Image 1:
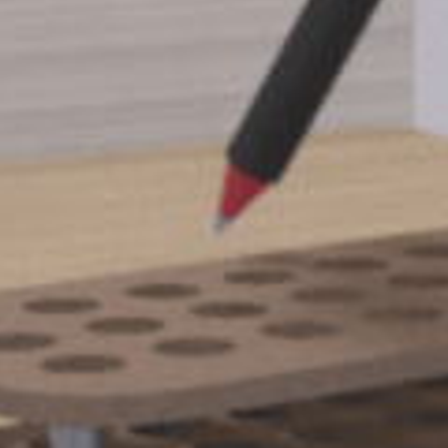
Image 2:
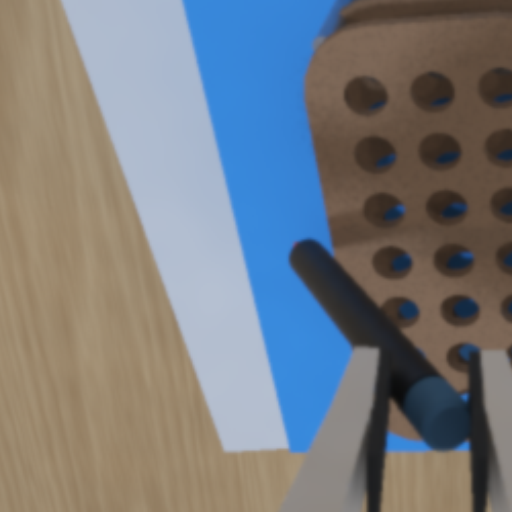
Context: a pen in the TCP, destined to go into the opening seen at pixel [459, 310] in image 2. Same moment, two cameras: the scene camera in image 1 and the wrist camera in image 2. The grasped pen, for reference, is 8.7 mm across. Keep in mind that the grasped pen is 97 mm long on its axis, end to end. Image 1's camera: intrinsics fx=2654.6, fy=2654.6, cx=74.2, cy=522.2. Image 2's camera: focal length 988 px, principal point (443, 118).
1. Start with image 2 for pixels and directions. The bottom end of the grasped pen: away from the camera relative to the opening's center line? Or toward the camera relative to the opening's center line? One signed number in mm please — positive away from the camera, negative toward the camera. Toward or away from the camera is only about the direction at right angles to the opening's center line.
-10
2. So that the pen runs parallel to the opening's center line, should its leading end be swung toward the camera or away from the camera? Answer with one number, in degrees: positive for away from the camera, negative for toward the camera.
-23
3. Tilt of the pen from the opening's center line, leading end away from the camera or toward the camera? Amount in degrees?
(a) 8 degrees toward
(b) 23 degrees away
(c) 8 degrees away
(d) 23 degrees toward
b
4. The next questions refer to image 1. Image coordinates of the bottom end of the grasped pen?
(217, 231)
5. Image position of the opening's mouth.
(228, 310)
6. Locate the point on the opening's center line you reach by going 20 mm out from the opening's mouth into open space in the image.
(227, 147)
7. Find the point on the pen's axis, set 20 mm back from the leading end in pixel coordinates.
(282, 112)
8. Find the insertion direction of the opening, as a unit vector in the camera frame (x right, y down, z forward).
[0.03, 0.96, 0.28]
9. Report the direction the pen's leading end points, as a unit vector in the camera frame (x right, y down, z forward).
[-0.41, 0.74, 0.53]
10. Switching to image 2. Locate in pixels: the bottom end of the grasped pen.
(295, 243)
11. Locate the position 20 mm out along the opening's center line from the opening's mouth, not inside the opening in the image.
(453, 365)
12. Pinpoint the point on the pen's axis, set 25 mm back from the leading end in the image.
(323, 276)
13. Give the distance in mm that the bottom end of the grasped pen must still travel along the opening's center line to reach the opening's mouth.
2 mm
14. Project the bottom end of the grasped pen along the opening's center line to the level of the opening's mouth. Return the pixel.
(297, 238)
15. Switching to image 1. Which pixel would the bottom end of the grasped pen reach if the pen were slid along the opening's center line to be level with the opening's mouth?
(217, 246)
